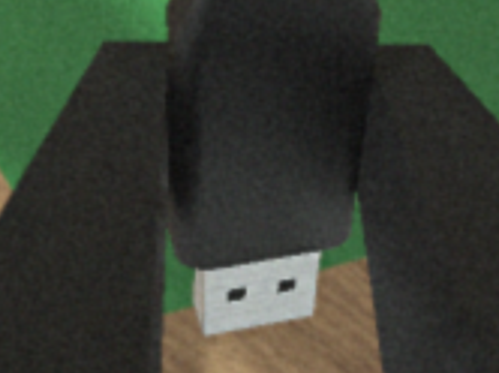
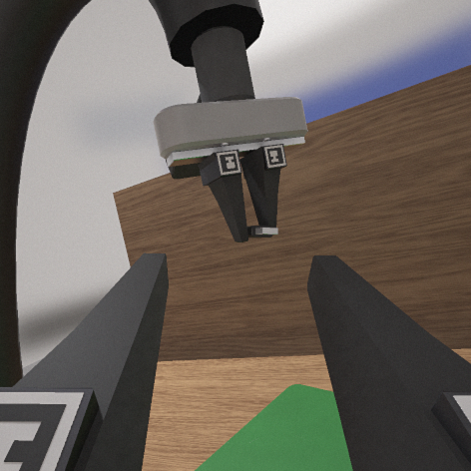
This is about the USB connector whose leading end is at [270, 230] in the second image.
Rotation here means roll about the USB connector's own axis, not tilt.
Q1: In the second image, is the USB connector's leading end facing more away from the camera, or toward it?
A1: Toward
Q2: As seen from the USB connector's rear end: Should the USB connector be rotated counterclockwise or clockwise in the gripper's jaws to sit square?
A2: Clockwise
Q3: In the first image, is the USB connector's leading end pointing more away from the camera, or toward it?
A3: Away
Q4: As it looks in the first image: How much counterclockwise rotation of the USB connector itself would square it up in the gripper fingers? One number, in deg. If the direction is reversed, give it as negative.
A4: -13
